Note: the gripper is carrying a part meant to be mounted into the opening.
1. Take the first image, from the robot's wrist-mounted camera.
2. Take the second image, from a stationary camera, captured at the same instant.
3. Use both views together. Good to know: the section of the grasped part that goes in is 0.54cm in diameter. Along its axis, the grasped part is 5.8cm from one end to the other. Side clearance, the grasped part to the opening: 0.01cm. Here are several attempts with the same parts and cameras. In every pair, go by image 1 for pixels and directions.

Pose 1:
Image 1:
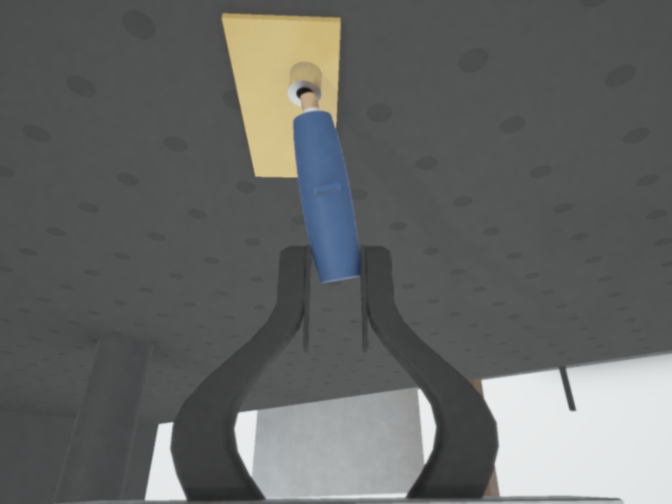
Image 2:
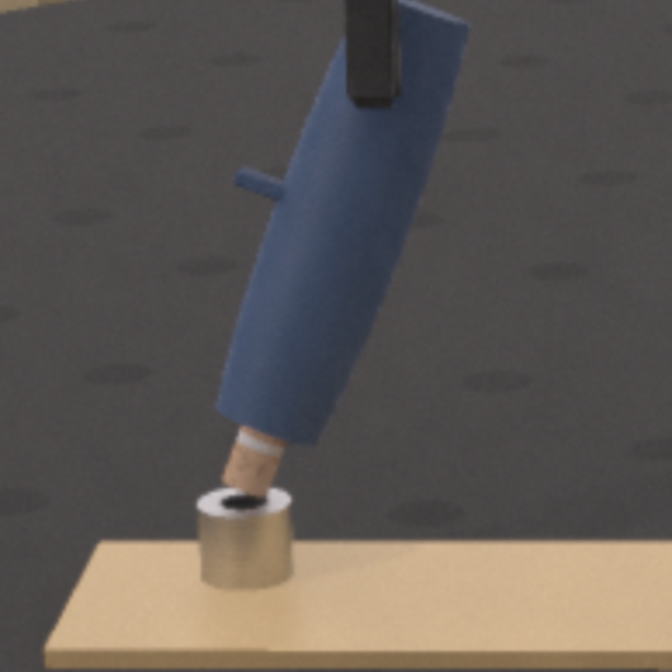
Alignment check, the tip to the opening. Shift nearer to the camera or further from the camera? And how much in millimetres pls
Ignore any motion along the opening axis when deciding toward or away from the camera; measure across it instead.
further, 0.1 mm
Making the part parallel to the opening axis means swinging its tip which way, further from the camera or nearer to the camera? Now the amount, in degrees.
further, 20.8°
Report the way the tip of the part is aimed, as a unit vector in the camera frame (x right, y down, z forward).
[-0.18, -0.98, 0.12]

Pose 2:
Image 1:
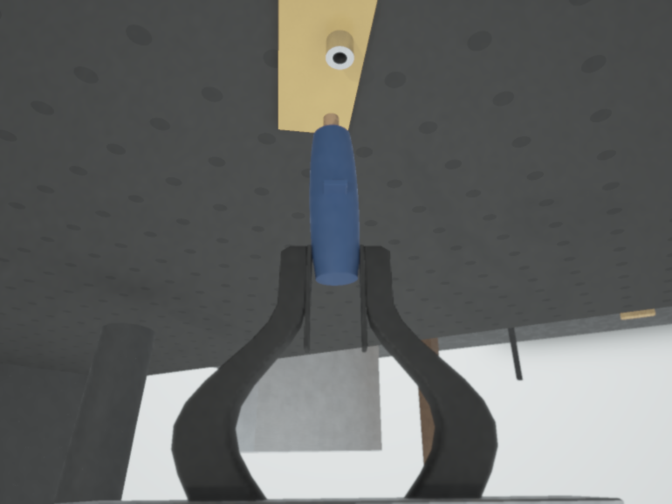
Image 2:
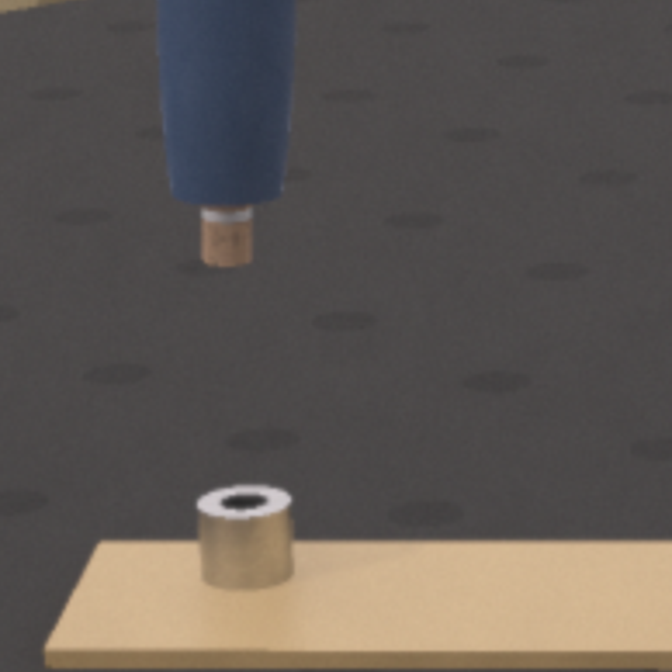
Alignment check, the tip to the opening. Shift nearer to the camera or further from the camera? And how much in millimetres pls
further, 0.4 mm
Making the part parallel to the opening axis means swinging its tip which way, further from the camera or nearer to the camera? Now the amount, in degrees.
further, 2.5°
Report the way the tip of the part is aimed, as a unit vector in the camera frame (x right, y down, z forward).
[-0.04, -0.92, 0.39]

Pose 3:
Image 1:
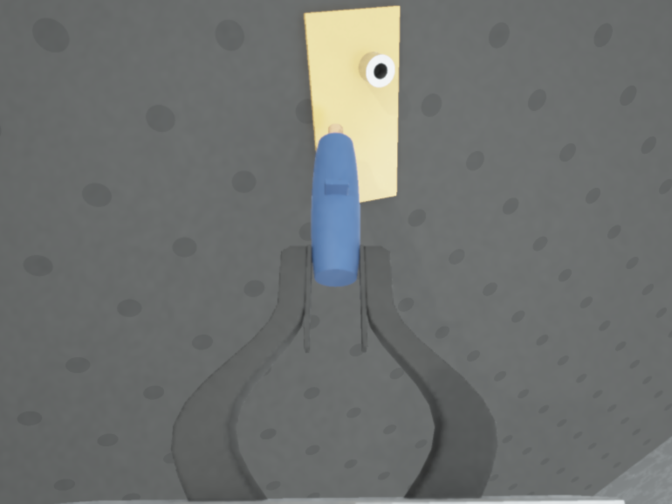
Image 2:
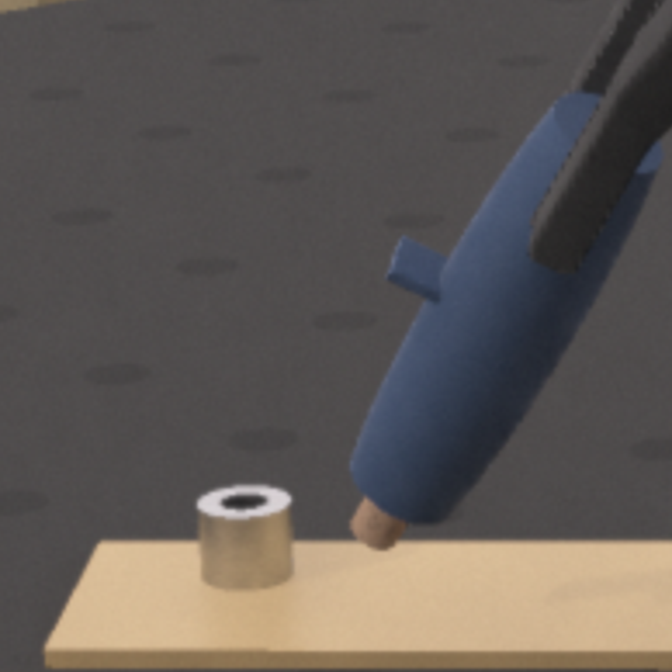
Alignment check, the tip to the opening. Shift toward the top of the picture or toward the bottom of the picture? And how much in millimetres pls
up, 17.8 mm
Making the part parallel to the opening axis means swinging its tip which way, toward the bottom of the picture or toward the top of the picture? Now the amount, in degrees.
down, 29.6°
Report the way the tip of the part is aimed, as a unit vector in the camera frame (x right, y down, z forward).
[-0.01, -0.87, 0.49]

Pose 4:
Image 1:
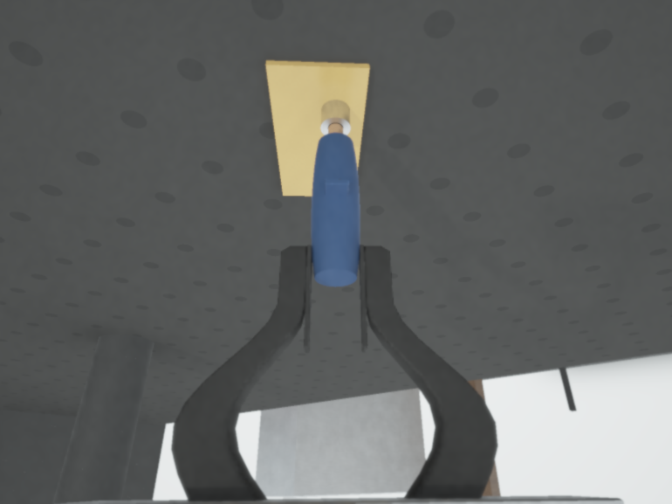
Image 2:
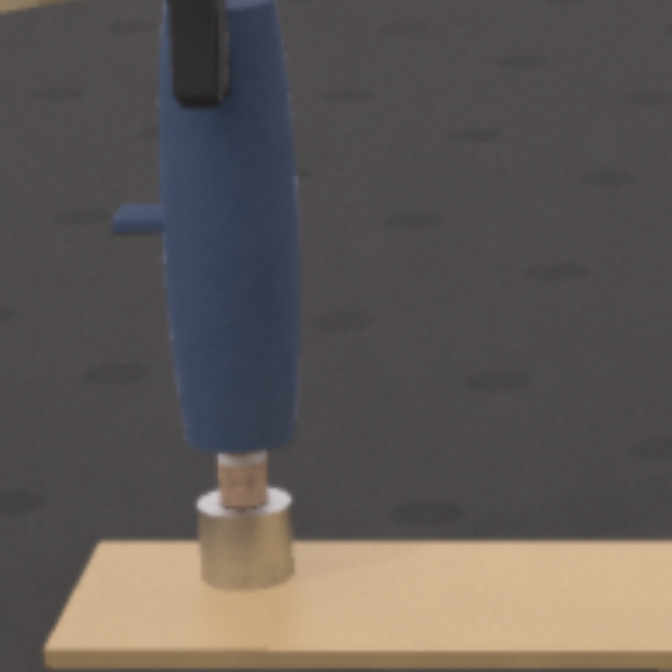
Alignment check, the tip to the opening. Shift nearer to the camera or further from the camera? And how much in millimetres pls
0.0 mm
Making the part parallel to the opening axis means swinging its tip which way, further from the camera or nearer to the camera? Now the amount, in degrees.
0.0°
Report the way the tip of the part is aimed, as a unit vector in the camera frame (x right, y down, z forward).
[-0.01, -0.87, 0.49]

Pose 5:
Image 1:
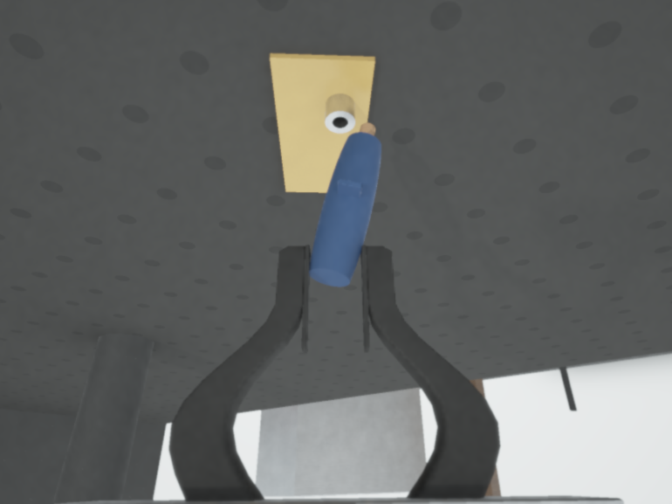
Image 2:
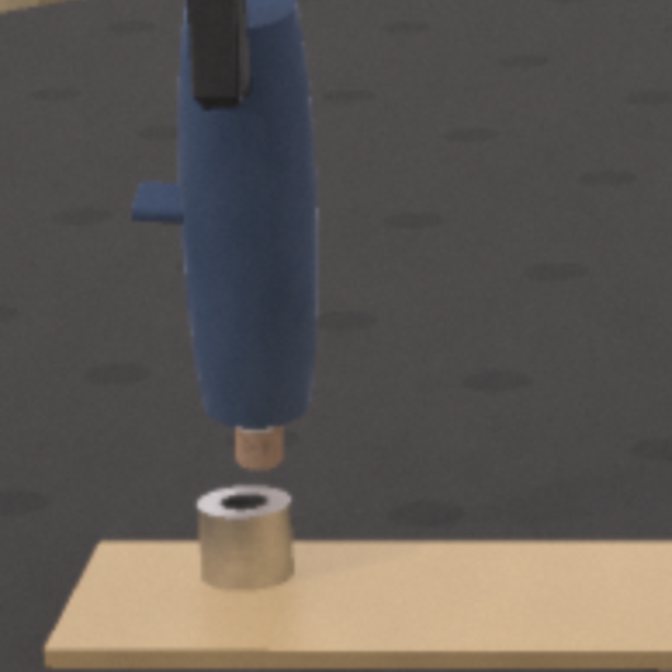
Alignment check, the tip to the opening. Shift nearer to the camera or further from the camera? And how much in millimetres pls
nearer, 1.3 mm
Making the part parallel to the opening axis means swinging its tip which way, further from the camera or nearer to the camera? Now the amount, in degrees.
further, 1.3°
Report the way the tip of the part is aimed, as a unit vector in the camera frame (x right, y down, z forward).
[0.22, -0.87, 0.45]

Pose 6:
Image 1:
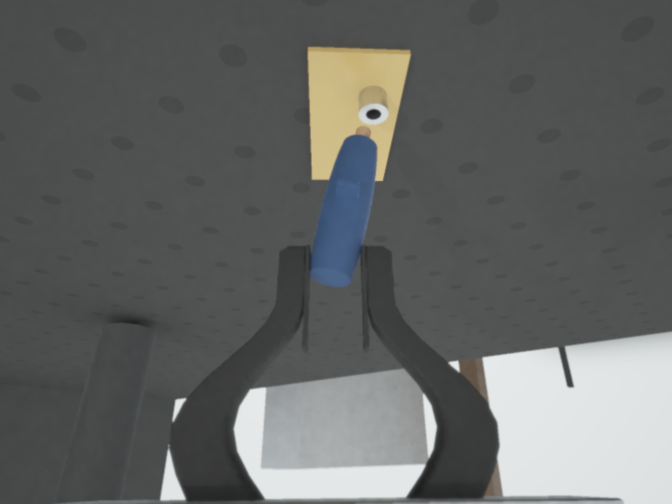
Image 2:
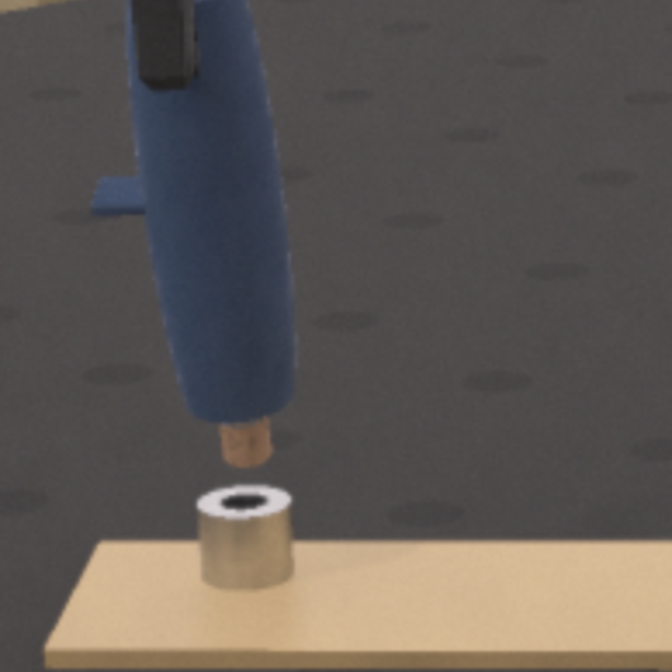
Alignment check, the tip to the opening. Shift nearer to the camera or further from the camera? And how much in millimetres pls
nearer, 0.8 mm
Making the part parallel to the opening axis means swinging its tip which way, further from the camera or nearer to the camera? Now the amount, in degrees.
nearer, 4.1°
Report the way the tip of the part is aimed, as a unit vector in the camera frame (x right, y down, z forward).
[0.19, -0.85, 0.48]
